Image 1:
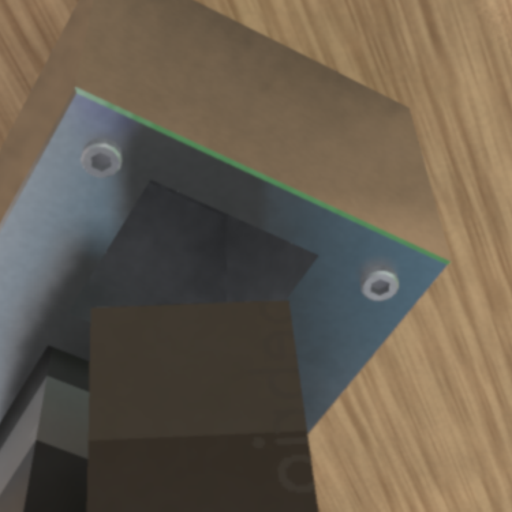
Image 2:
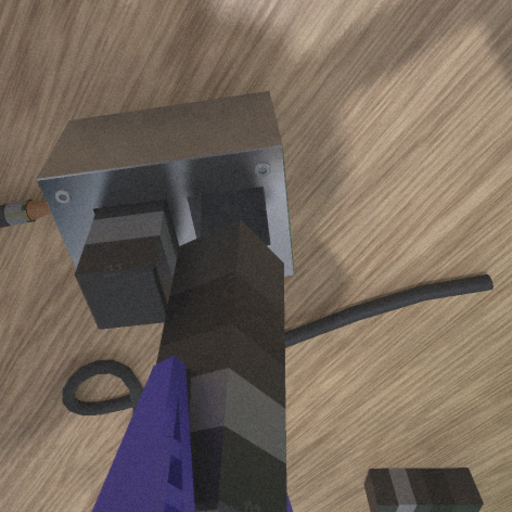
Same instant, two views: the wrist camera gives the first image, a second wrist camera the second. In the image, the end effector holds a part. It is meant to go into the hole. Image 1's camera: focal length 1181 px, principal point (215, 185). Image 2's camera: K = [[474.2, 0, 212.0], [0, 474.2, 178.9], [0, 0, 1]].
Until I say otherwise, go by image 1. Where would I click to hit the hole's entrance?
(191, 284)
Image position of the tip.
(190, 358)
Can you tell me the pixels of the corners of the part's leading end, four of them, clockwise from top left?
(100, 306), (278, 299), (270, 405), (109, 412)
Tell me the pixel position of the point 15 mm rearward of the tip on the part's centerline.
(198, 493)
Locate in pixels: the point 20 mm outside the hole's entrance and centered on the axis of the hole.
(187, 420)
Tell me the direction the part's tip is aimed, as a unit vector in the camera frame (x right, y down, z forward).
[-0.06, -0.69, 0.72]
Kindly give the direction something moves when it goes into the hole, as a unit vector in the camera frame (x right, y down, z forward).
[0.00, -0.55, 0.83]
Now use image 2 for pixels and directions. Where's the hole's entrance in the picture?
(230, 221)
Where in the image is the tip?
(231, 251)
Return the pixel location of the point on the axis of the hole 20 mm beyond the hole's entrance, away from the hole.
(232, 276)
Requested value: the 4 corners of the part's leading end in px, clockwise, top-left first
(184, 244), (239, 219), (279, 259), (225, 279)
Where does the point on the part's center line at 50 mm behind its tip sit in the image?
(210, 488)
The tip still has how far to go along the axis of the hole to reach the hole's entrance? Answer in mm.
11.6 mm
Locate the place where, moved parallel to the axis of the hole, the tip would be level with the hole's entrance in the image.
(230, 221)
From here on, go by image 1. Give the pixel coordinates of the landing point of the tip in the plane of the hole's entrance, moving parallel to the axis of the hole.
(192, 284)
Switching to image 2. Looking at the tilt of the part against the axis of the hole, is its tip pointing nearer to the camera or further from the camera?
nearer
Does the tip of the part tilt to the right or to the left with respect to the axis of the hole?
right
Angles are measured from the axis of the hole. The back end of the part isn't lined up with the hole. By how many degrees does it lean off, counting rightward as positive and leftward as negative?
-6°
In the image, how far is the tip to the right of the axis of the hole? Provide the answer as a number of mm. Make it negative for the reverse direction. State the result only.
0.0
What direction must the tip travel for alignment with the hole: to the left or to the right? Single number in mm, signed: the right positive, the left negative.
0.0
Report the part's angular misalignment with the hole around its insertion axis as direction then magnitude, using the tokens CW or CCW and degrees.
CCW 28
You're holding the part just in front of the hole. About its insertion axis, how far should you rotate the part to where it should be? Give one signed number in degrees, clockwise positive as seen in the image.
+28°
